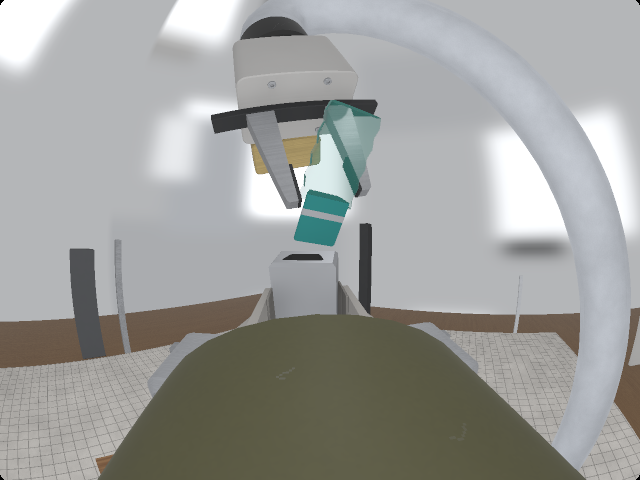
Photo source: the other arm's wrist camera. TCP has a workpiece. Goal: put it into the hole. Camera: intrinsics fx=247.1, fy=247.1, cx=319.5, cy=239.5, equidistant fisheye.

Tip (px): (312, 239)
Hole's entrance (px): (303, 257)
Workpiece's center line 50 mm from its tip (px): (342, 148)
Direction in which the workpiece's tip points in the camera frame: [-0.30, 0.87, 0.40]
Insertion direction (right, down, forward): [0.04, 0.96, 0.27]
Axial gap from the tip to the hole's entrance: 10.6 mm
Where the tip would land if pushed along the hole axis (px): (313, 258)
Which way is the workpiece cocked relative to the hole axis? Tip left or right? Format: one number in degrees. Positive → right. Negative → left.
-19
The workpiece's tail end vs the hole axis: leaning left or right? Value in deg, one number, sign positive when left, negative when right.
-19
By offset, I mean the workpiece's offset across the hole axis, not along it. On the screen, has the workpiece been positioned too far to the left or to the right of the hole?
It has been positioned too far to the right.
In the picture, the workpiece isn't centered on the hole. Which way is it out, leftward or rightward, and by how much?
Rightward, 5.2 mm
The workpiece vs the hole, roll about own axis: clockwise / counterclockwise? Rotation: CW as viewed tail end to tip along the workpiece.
Counterclockwise
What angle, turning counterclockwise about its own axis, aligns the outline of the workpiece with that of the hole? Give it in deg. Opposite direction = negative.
-22
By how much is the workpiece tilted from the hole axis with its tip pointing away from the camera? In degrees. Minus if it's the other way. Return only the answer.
+10
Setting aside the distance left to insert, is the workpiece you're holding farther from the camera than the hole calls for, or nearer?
Nearer
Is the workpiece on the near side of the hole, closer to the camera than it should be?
Yes
